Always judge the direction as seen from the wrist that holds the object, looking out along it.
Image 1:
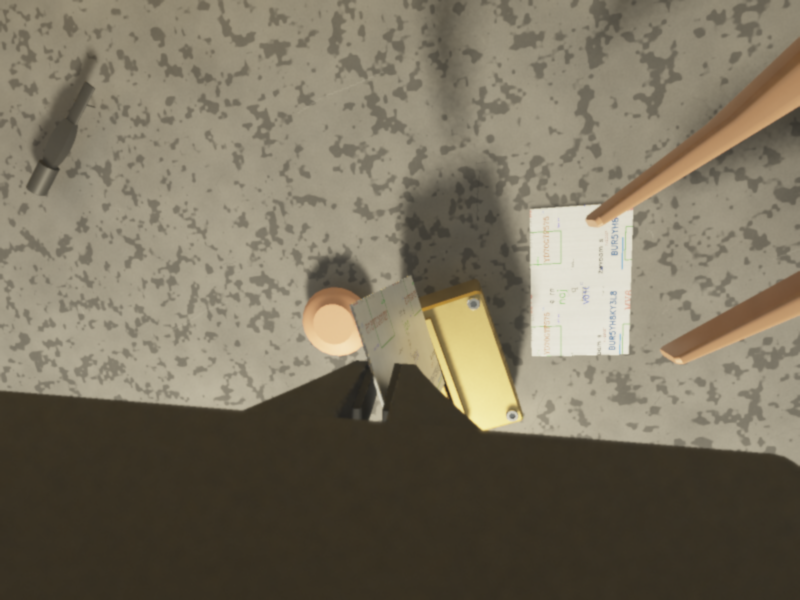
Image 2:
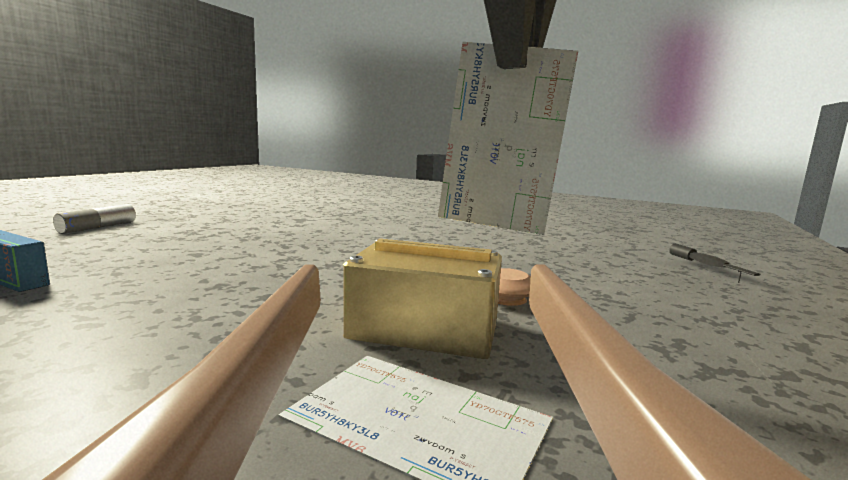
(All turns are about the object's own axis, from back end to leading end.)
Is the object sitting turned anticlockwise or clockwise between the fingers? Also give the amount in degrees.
anticlockwise, 20.6 degrees
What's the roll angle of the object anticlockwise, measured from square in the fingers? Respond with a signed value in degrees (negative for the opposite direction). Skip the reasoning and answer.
20.6
